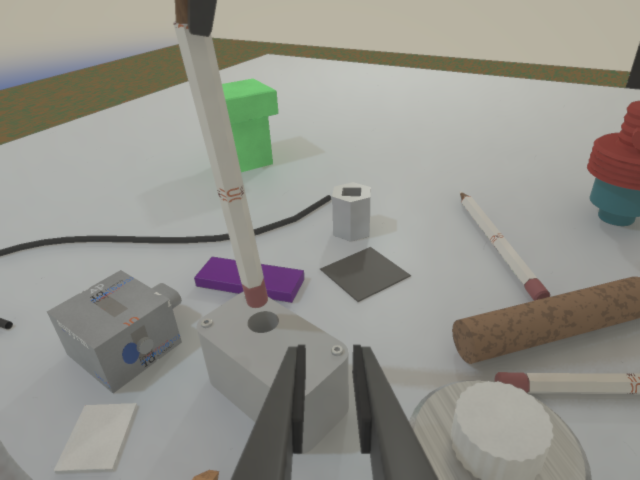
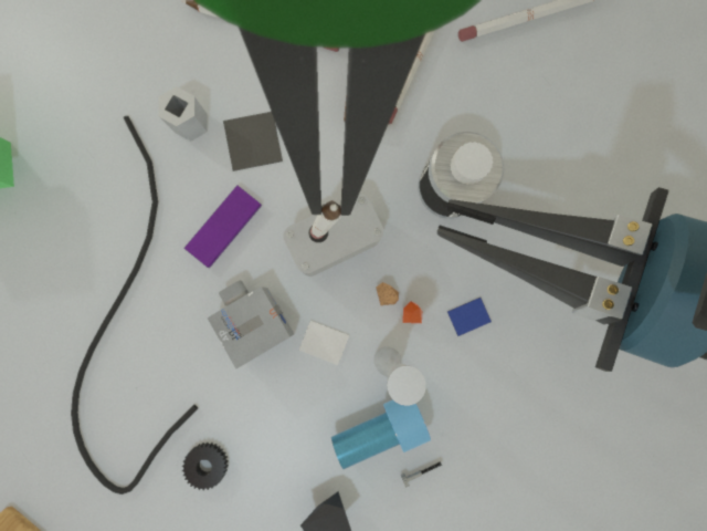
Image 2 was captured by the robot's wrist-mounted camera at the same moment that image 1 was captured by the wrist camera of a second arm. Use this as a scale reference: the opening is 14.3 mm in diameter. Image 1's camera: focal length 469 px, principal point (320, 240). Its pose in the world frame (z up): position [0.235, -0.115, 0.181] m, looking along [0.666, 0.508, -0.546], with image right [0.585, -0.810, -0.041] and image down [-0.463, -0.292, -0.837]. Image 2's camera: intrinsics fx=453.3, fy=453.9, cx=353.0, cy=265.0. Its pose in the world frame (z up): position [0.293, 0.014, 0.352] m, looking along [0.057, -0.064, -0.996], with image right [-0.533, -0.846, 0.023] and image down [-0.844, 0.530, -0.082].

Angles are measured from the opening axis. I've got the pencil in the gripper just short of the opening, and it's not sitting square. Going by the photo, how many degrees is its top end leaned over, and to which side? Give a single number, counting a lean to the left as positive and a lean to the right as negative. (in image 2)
-6°

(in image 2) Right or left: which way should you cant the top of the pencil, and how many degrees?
Left, 6 degrees

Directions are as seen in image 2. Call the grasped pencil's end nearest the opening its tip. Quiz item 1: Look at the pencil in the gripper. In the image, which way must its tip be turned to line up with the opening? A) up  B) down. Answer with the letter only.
B

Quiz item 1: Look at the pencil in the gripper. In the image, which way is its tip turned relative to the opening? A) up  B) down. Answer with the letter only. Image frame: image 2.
A

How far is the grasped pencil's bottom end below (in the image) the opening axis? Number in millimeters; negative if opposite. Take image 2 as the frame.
1.1

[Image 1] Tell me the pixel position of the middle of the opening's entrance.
(263, 321)

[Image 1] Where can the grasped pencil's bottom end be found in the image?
(257, 301)

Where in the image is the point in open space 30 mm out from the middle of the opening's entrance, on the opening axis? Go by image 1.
(255, 268)

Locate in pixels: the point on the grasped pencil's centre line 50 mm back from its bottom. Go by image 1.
(235, 210)

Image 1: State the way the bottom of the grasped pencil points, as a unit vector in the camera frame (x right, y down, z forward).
[0.07, 0.76, 0.65]

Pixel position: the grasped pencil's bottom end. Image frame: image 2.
(317, 231)

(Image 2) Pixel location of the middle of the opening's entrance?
(318, 232)

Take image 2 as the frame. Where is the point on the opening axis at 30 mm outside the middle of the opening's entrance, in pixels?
(316, 225)

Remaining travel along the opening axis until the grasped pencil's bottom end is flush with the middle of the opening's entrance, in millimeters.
12.3 mm

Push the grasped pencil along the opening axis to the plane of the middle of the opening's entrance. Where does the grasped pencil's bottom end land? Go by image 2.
(318, 234)

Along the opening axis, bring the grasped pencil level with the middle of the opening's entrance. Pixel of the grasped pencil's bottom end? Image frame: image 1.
(260, 322)
